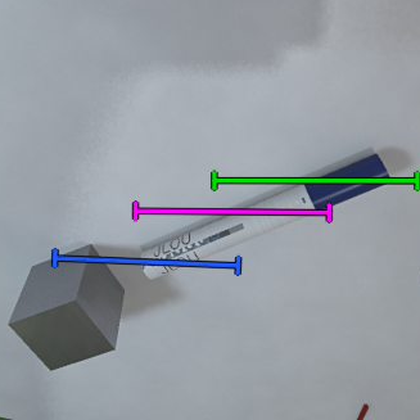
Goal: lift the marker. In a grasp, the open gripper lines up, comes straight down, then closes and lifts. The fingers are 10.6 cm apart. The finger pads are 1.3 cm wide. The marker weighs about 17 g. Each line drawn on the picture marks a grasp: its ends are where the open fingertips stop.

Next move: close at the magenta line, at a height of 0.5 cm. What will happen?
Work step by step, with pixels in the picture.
Open fingertips: (135, 210) and (329, 212)
Way in: clear.
The fingers overlap it by 1.1 cm from their tips.
Width at the pads: 5.0 cm
Once gripped, the pads press on it head-on.
Weight: about 17 g
Center of mass: (259, 219), 0.6 cm horizontally from the middle of where it's gripped
The pads can hold that.
Answer: It's held firmly, and lifts cleanly.
